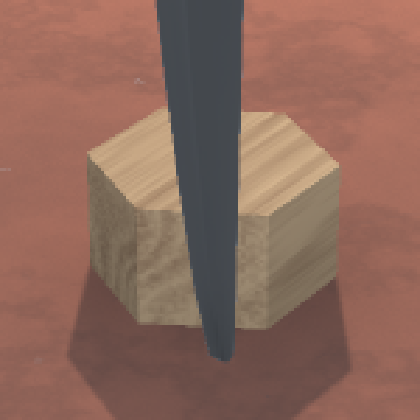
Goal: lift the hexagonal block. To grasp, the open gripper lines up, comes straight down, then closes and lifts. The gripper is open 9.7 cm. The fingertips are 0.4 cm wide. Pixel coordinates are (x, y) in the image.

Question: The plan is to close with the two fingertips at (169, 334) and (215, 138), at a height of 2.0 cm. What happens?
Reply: It's held firmly, and lifts cleanly.
